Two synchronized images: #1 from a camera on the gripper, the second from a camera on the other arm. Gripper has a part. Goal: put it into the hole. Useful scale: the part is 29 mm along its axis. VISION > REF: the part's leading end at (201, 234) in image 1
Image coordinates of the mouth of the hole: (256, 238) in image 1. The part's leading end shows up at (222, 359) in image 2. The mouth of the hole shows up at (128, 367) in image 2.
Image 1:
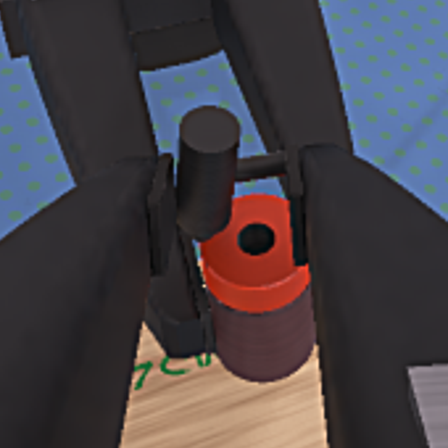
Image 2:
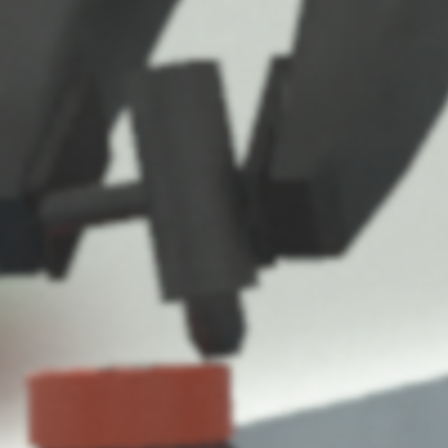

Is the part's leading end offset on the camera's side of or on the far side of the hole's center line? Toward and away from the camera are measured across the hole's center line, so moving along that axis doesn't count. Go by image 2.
camera's side
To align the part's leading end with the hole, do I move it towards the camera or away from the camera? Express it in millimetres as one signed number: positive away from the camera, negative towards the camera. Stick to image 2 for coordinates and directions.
4
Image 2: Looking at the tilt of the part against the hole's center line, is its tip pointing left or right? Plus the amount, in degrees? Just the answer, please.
right, 7.3°
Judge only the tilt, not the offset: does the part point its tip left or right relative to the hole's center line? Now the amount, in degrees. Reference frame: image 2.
right, 7.3°
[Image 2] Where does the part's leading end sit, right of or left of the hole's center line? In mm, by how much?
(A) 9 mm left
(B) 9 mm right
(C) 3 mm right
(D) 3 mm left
B
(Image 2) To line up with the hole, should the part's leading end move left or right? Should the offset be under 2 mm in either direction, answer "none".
left
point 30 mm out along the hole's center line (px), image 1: (246, 128)
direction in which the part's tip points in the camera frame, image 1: [-0.12, 0.75, 0.65]
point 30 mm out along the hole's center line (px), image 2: (115, 65)
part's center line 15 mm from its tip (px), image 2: (195, 207)
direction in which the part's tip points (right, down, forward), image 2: [0.18, 0.98, -0.13]
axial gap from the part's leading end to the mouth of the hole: 0 mm
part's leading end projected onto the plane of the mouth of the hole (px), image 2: (222, 363)
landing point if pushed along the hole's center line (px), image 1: (201, 235)
